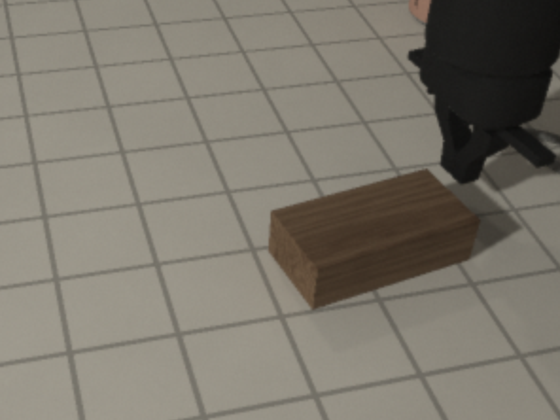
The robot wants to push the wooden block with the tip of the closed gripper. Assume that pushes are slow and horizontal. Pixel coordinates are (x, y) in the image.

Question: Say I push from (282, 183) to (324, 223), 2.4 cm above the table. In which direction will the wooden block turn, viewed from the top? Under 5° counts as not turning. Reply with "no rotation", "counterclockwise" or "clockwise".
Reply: counterclockwise
